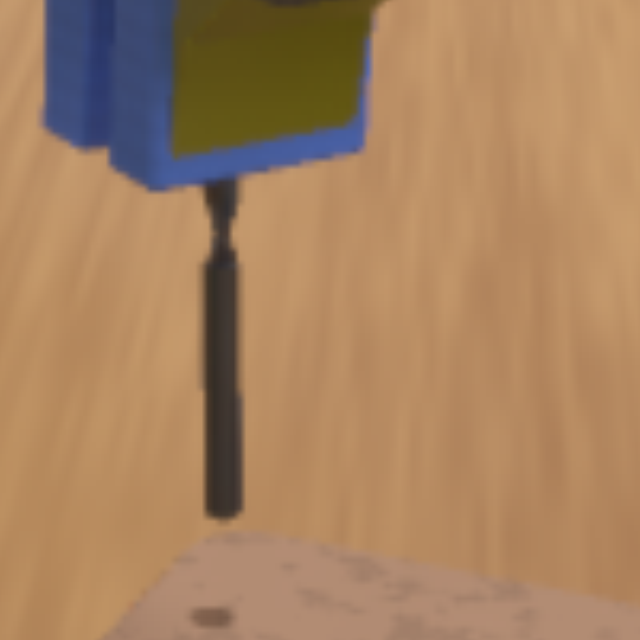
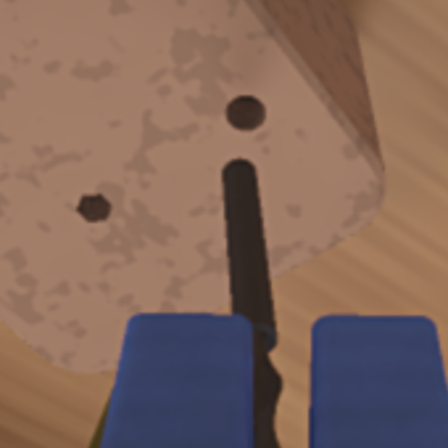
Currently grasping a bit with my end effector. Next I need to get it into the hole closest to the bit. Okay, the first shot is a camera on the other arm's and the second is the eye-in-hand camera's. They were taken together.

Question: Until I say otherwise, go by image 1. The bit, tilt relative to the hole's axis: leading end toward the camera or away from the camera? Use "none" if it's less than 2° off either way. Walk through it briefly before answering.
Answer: If it were straight, the bit would be seen about 65° from end-on
It's seen about 68° from end-on
Its back end leans 68 - 65 = 3° away from the camera, so its leading end points toward the camera
Final answer: Toward
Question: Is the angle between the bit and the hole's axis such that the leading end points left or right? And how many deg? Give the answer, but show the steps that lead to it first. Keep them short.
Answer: Leading end at (223, 514)
30 mm back along its center line: (221, 194)
If it were straight, that would be at (234, 201)
The difference has a component of 13.0 px left
At about 11.55 px/mm, that's 13.0 / 11.55 = 1.1 mm
Its back end leans asin(1.1 / 30) = 2° that way, so its leading end points right
Final answer: 2° right
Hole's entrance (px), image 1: (211, 617)
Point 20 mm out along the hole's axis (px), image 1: (218, 416)
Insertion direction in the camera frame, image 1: [0.00, 0.93, 0.38]
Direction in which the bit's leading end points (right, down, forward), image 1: [0.04, 0.95, 0.32]
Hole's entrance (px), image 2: (245, 113)
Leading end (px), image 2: (239, 171)
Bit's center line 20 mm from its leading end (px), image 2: (252, 309)
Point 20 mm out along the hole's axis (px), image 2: (243, 225)
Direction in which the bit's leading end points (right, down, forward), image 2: [-0.09, -0.52, 0.85]
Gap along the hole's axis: 10.4 mm
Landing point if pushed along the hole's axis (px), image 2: (240, 117)
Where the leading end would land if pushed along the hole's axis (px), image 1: (219, 618)
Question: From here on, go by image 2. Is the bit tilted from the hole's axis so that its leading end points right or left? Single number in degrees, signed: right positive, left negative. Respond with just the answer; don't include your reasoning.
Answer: -4
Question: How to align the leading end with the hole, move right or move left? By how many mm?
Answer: 0.5 mm right
